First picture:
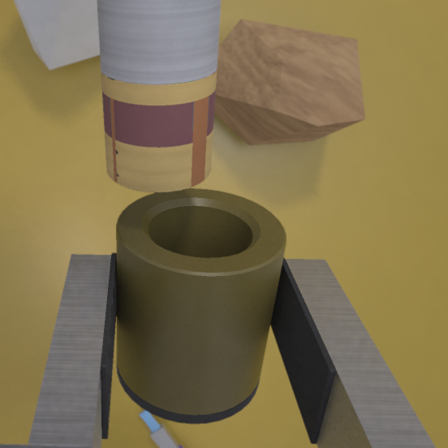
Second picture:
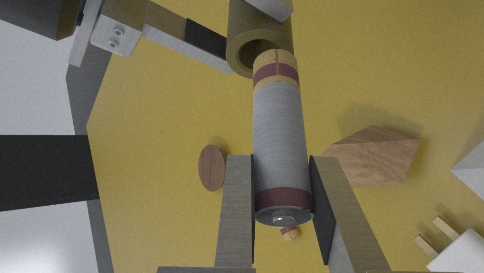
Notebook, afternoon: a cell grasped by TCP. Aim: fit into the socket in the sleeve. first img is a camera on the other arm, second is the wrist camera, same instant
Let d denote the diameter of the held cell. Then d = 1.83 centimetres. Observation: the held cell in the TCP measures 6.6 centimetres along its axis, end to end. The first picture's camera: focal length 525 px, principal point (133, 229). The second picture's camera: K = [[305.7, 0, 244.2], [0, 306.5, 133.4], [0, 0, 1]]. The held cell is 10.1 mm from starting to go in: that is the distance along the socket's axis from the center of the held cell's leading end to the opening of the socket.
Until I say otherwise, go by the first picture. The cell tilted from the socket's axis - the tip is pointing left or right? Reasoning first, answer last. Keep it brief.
Tip at (158, 169)
20 mm back along its center line: (158, 53)
If it were straight, that would be at (163, 52)
The difference has a component of 4.8 px left
At about 6.39 px/mm, that's 4.8 / 6.39 = 0.8 mm
Its rear end leans asin(0.8 / 20) = 2° that way, so its tip points right
=> Right

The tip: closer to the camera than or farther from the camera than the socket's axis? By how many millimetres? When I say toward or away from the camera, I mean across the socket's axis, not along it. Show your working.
The first picture: tip at (158, 169), socket at (200, 224)
The second picture: tip at (275, 65), socket at (259, 57)
Let g be the gap along the axis, d the offset away from the first picture's camera, and s the offset to the right in the first picture
s ≈ -8.2 mm
In the first picture it looks 9.1 mm out along the axis: 0.87 g + 0.5 d + 0.02 s = 9.1
In the second picture it looks 6.4 mm across the axis (right is positive): 0.73 d - 0.69 s = 6.4
Solving: g = 10.1 mm, d = 1.0 mm
=> Farther, 1.0 mm

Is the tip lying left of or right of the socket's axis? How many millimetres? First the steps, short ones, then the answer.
Tip at (158, 169), socket at (200, 224)
Gap along the axis ≈ 10.1 mm
Pushed straight in, it lands at (156, 219)
Its miss has a component of 44.5 px left
Scale that way ≈ 5.44 px/mm
Offset = 44.5 / 5.44 = 8.2 mm
=> Left, 8.2 mm

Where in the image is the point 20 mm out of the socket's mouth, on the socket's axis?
(210, 119)

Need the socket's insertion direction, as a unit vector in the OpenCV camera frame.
[-0.02, 0.86, 0.51]

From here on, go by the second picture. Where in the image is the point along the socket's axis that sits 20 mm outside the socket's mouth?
(260, 92)

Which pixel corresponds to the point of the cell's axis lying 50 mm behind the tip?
(280, 173)

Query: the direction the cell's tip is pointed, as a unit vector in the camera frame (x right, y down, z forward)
[0.02, -0.83, 0.56]

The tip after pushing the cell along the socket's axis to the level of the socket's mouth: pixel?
(274, 48)

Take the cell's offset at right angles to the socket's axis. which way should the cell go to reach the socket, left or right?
left
